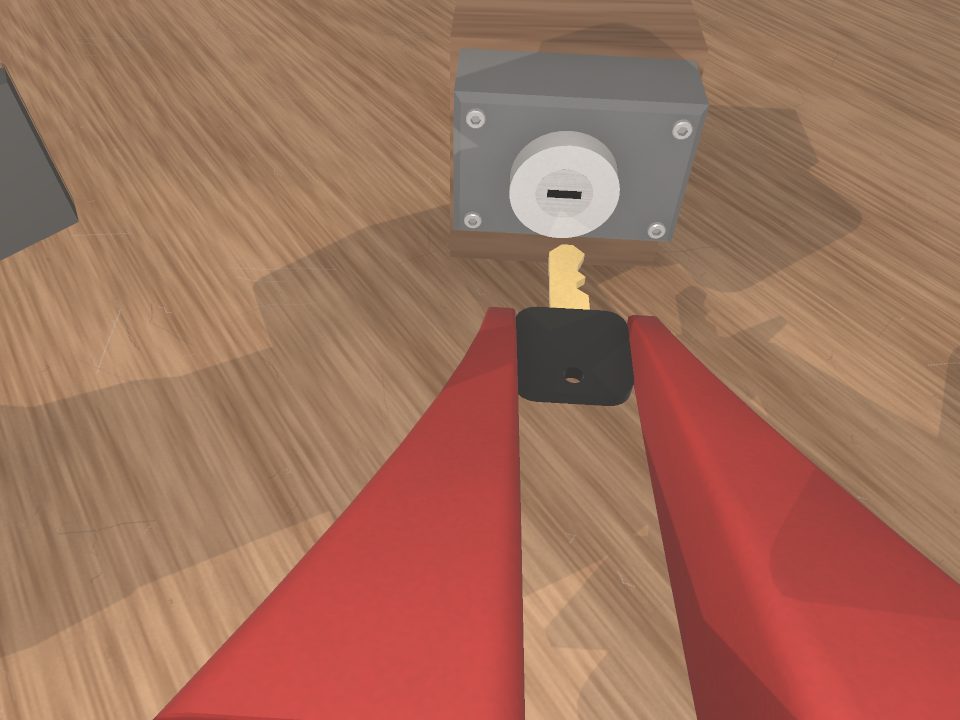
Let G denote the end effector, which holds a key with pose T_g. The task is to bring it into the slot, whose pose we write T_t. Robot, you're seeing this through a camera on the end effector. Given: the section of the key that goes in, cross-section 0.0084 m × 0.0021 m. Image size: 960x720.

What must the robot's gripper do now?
It's lined up and straight, so push it straight in.
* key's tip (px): [566, 248]
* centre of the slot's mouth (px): [564, 194]
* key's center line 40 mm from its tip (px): [572, 378]
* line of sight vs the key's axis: 39 deg
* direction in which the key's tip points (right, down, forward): [0.05, -0.74, 0.68]
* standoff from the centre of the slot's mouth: 21.4 mm
